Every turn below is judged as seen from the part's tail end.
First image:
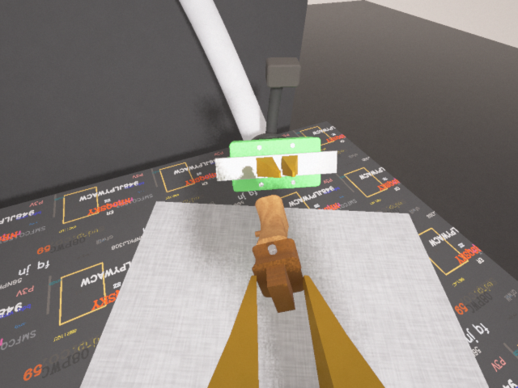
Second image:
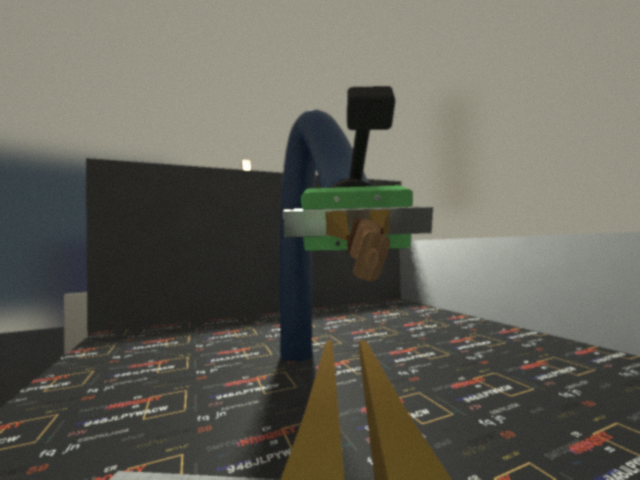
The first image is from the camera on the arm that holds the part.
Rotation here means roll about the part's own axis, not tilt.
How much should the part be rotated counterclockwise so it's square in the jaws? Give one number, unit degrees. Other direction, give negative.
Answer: -17
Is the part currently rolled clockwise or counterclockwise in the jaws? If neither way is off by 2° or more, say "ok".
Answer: Counterclockwise
